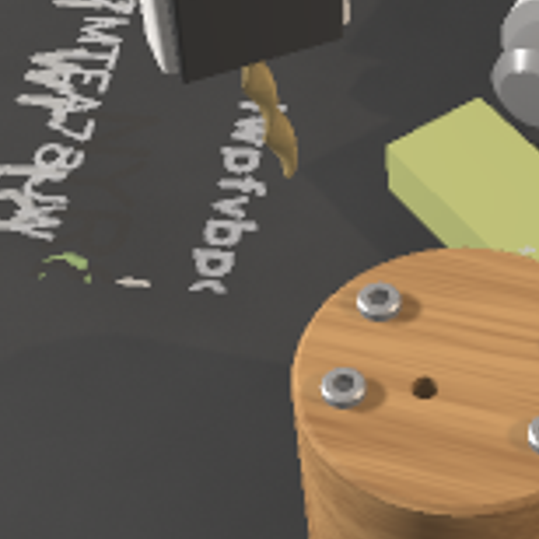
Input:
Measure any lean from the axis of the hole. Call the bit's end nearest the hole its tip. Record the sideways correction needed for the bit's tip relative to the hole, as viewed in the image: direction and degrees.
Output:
Left, 10°
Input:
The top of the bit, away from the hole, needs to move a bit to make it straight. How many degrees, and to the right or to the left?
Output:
10° to the right
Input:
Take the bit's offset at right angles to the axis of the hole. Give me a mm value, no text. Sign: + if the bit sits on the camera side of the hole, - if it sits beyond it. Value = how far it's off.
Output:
7
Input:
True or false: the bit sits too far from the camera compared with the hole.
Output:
False
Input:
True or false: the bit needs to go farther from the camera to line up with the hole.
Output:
True
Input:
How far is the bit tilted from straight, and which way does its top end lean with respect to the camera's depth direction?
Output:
8 degrees, top end toward the camera
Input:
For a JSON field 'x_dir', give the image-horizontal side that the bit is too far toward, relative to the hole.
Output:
left
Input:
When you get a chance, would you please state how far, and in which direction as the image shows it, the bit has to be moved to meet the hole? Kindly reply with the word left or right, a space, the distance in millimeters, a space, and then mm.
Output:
right 16 mm
